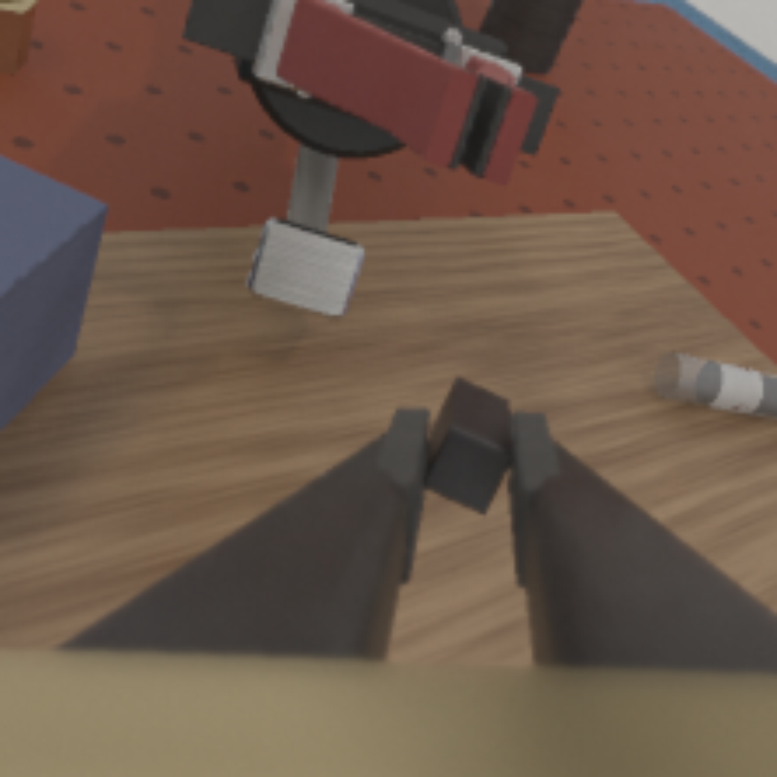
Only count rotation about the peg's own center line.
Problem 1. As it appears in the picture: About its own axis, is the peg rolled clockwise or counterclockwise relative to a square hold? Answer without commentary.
Clockwise
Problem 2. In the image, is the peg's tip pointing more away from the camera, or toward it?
Away
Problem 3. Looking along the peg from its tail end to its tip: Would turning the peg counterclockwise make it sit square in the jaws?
Yes
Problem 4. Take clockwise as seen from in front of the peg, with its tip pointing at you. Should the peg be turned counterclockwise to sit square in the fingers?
No
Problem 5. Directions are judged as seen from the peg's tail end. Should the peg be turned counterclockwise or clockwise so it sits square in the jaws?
Counterclockwise
